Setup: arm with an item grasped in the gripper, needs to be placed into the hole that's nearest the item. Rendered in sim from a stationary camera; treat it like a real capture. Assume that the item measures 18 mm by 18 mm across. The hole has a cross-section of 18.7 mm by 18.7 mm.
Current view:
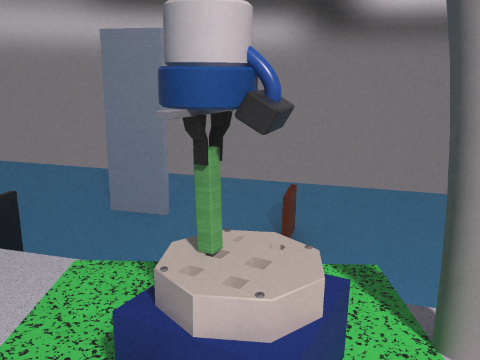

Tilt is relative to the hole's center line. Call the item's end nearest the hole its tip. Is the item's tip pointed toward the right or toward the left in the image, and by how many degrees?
Toward the right, 2°
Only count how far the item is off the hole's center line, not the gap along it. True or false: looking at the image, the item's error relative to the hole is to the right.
False
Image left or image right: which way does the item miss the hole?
Image left
